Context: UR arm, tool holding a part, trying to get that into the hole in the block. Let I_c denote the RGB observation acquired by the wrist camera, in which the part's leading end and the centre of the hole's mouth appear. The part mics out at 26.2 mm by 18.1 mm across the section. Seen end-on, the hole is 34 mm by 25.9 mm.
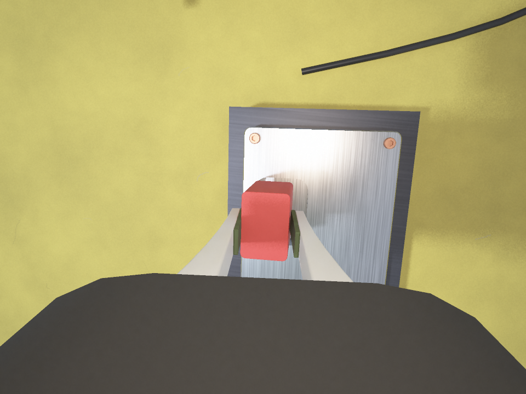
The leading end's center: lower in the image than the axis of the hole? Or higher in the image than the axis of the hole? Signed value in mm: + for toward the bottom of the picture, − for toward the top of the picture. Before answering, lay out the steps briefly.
Leading end at [272, 208], hole at [280, 211]
Gap along the axis ≈ 9.2 mm
Pushed straight in, it lands at [274, 205]
Its miss has a component of 6.8 px toward the top of the picture
Scale that way ≈ 1.96 px/mm
Offset = 6.8 / 1.96 = 3.5 mm
So: -3.5

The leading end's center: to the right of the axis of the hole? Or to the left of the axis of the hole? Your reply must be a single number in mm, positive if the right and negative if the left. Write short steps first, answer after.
Leading end at [272, 208], hole at [280, 211]
Gap along the axis ≈ 9.2 mm
Pushed straight in, it lands at [274, 205]
Its miss has a component of 6.1 px to the left
Scale that way ≈ 2.01 px/mm
Offset = 6.1 / 2.01 = 3.0 mm
So: -3.0

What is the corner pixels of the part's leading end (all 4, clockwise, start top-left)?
[254, 180], [293, 182], [290, 237], [252, 234]

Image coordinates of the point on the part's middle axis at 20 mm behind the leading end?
[267, 219]

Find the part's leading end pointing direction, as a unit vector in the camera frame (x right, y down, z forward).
[0.12, -0.18, 0.98]

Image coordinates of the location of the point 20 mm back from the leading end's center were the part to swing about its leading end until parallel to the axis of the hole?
[267, 219]
